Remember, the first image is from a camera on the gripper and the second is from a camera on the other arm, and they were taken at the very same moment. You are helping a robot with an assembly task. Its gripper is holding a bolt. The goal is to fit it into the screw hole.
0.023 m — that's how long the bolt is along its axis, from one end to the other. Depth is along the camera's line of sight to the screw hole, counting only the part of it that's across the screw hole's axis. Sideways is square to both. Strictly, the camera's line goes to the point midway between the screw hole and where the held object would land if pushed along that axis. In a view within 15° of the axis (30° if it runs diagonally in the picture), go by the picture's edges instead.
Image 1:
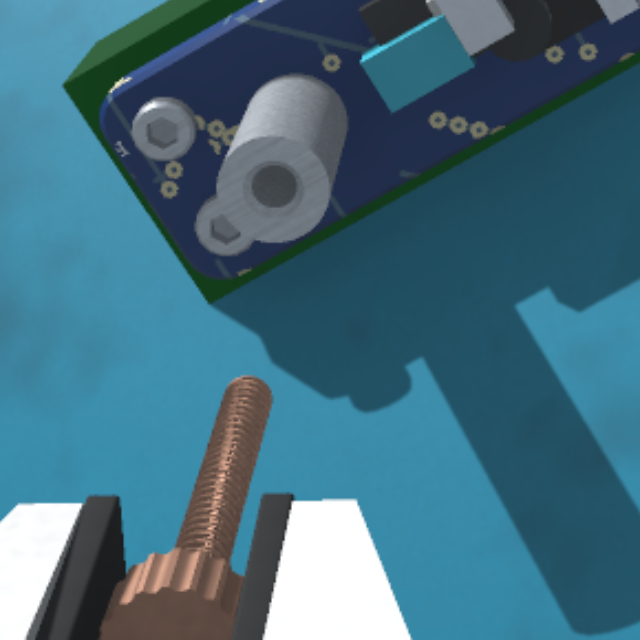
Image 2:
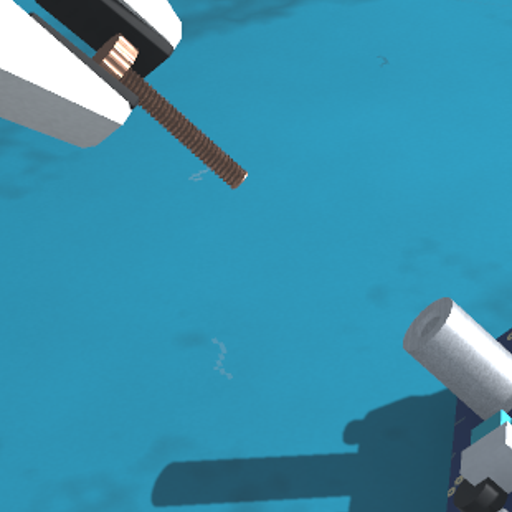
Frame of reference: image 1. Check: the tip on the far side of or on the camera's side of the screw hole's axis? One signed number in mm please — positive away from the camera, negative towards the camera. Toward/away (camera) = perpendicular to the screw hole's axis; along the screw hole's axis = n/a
-1.1

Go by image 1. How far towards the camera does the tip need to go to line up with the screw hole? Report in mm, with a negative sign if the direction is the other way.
-1.1

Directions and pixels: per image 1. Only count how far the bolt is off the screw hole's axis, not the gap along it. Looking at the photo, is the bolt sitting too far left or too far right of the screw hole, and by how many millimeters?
Too far right, 2.8 mm

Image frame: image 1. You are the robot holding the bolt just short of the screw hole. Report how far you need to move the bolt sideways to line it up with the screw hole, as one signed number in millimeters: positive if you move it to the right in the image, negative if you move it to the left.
-2.8 mm
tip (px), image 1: [248, 396]
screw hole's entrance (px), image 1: [273, 189]
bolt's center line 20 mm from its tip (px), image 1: [186, 609]
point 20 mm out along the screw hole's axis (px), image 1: [233, 304]
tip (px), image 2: [240, 180]
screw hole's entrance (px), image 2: [427, 324]
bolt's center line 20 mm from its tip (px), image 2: [121, 74]
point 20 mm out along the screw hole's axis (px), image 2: [320, 227]
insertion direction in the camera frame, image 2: [0.71, 0.61, 0.37]
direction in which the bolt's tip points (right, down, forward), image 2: [0.71, 0.61, 0.37]
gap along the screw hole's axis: 32.5 mm
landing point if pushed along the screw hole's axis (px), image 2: [418, 341]
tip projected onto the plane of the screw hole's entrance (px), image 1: [310, 186]

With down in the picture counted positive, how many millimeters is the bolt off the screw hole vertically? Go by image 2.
2.4 mm

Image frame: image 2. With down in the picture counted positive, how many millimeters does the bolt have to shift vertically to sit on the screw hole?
-2.4 mm
